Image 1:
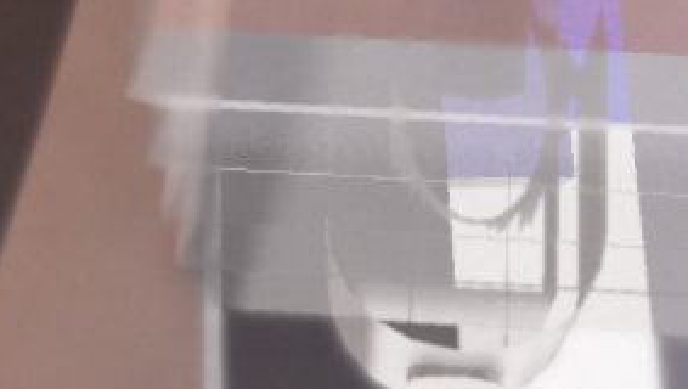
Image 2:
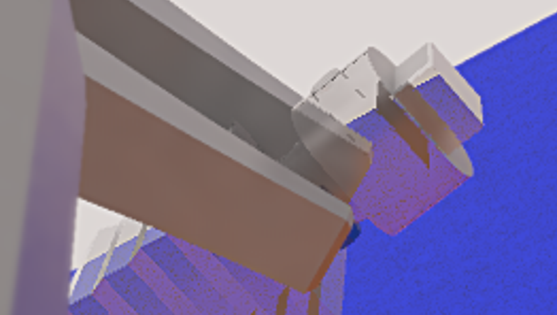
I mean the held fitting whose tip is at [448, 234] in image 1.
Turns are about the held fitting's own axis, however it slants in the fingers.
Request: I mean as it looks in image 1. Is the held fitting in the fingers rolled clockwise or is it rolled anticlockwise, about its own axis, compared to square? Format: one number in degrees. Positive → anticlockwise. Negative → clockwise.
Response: -6.3
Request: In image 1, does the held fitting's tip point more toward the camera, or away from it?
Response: Away
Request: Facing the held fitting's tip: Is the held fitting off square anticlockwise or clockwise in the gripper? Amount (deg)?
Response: 6.3 degrees anticlockwise
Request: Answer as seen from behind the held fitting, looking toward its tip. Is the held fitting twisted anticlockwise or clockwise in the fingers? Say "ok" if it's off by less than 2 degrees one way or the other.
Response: Clockwise
